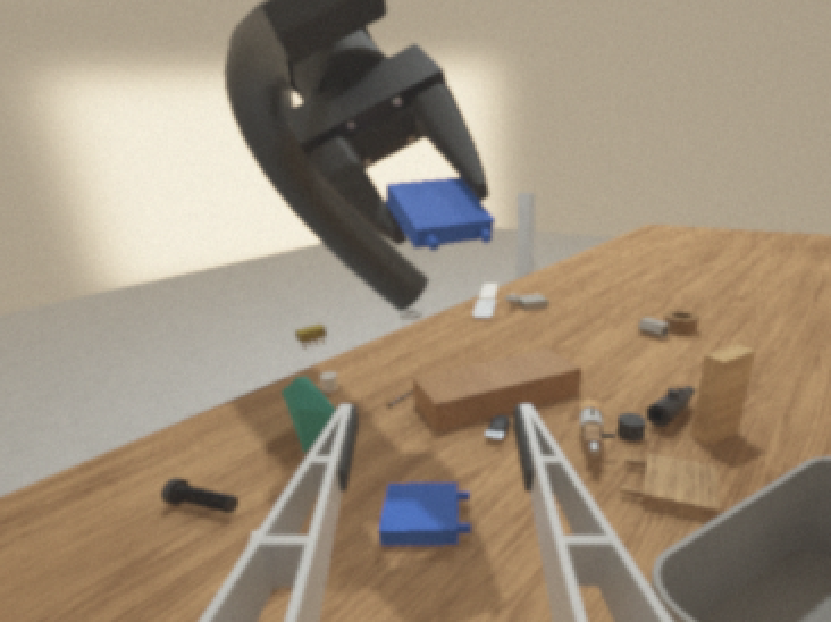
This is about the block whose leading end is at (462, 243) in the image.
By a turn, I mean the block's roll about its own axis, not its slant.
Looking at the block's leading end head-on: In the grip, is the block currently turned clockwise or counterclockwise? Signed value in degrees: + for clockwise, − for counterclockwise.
24
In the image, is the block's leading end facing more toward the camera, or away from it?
Toward
